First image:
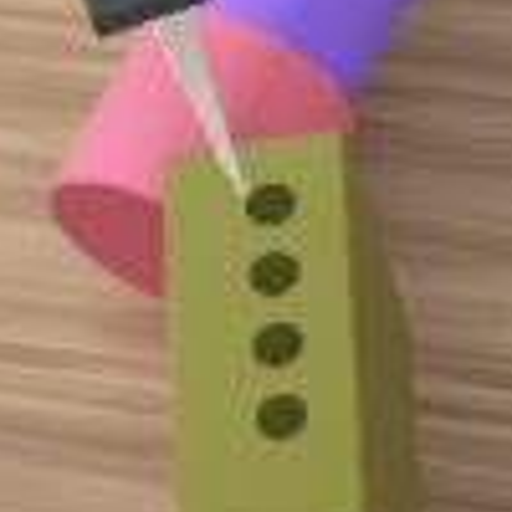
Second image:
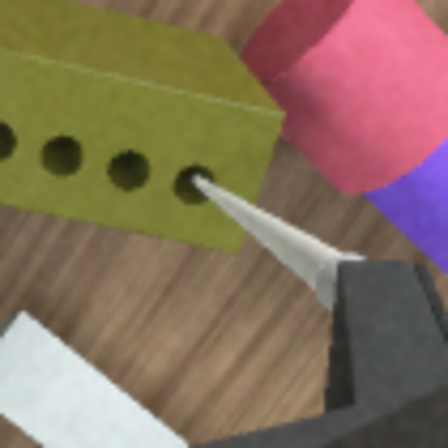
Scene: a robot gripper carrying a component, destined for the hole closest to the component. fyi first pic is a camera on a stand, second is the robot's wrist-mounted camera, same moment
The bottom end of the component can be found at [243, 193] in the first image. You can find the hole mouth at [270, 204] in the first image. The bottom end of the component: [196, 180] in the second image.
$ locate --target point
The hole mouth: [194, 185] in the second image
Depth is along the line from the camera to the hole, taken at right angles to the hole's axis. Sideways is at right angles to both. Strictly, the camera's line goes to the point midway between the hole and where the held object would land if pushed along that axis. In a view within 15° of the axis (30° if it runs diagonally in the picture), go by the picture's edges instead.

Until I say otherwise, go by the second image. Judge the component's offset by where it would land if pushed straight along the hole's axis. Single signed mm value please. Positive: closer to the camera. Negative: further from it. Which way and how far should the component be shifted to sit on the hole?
-2.9
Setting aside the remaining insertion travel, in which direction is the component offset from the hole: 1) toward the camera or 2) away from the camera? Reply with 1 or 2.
1
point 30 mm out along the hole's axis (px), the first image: [227, 85]
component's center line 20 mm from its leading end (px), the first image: [198, 86]
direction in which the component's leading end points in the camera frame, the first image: [0.17, 0.69, 0.71]
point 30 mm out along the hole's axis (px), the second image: [228, 261]
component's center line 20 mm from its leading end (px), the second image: [257, 222]
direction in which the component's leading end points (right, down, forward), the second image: [-0.30, -0.35, 0.89]
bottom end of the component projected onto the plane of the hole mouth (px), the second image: [191, 168]
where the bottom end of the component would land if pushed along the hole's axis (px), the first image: [251, 215]
